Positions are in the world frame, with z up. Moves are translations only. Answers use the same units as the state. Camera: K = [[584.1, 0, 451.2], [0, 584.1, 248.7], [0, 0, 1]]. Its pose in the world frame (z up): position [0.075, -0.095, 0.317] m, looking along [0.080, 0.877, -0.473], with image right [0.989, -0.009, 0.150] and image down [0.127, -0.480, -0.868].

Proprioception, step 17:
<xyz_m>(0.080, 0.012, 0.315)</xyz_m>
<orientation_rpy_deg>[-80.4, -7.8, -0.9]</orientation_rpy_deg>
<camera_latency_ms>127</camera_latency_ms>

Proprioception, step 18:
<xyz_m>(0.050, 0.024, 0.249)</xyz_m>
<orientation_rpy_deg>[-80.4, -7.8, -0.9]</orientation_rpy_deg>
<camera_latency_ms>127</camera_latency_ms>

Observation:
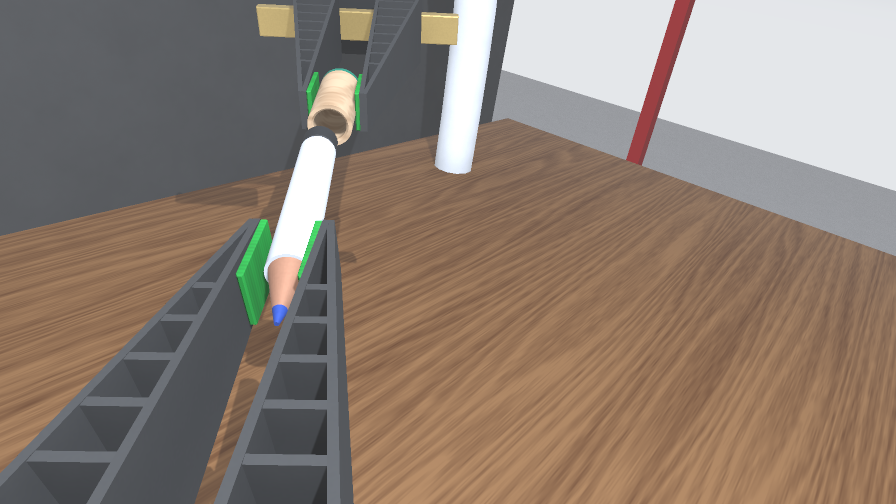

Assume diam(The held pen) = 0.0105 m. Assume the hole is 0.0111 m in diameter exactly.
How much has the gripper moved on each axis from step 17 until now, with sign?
(-0.030, 0.012, -0.066)
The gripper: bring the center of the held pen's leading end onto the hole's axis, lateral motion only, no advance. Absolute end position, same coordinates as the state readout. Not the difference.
(0.051, 0.024, 0.246)
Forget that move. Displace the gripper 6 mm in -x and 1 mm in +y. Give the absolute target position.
(0.044, 0.025, 0.249)
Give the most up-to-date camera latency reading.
127 ms
